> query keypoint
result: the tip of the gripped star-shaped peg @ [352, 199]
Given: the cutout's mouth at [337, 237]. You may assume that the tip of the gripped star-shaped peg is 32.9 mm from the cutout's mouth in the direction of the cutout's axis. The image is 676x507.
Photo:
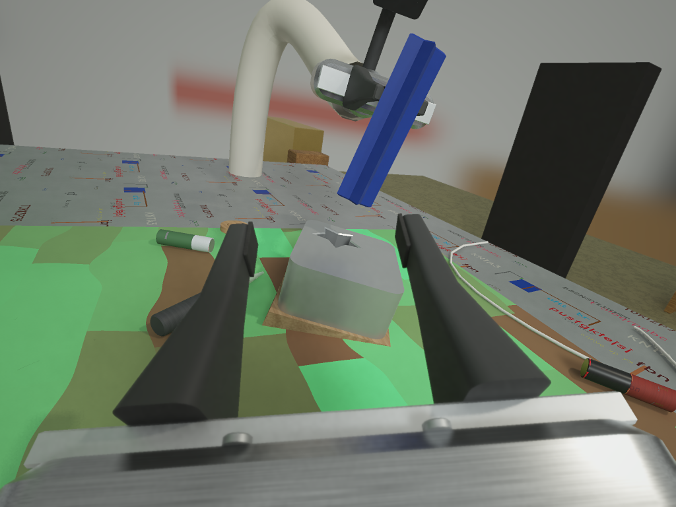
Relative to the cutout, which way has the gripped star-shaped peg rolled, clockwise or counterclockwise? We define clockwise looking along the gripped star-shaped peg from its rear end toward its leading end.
Counterclockwise
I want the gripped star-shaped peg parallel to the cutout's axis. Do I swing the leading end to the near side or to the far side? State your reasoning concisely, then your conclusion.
If it were straight, the gripped star-shaped peg would be seen about 76° from end-on
It's seen about 80° from end-on
Its rear end leans 80 - 76 = 4° to the far side, so its leading end points to the near side
Answer: Far side
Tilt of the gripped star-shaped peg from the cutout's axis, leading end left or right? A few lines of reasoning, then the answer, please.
Leading end at [352, 199]
50 mm back along its center line: [380, 141]
If it were straight, that would be at [372, 138]
The difference has a component of 8.6 px right
At about 1.31 px/mm, that's 8.6 / 1.31 = 6.6 mm
Its rear end leans asin(6.6 / 50) = 8° that way, so its leading end points left
Answer: Left
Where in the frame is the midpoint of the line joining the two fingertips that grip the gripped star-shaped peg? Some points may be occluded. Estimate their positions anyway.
[401, 100]
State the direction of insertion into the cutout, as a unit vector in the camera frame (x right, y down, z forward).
[-0.29, 0.88, 0.39]
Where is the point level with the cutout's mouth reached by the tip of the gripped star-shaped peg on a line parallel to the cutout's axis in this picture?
[340, 236]
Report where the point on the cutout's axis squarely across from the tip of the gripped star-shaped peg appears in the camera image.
[349, 201]
